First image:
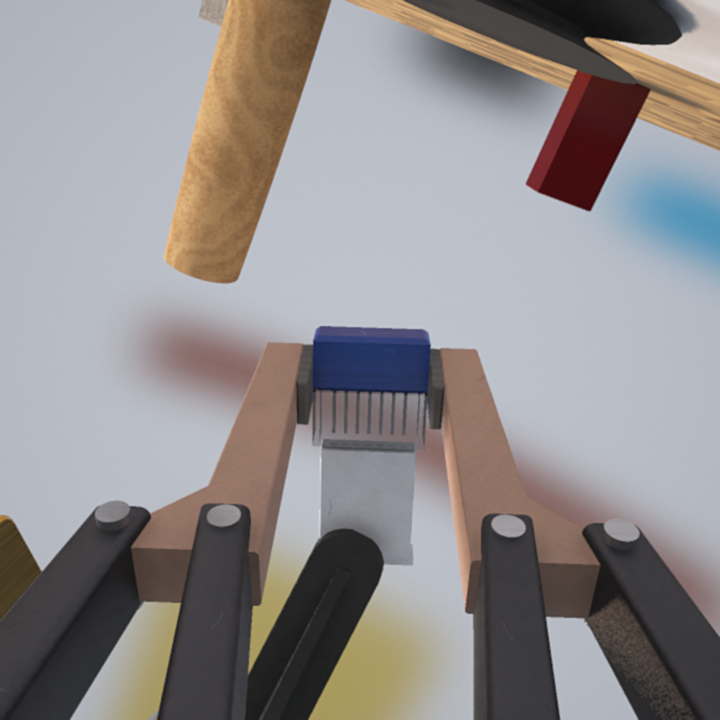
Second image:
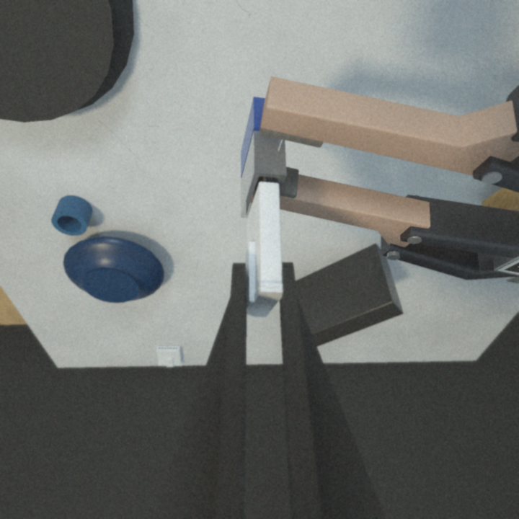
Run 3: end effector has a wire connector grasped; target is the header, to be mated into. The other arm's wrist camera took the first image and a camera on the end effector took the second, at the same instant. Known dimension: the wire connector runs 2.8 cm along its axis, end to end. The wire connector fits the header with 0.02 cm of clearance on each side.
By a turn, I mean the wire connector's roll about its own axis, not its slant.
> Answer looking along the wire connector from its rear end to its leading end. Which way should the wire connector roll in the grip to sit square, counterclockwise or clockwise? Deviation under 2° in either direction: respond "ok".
counterclockwise
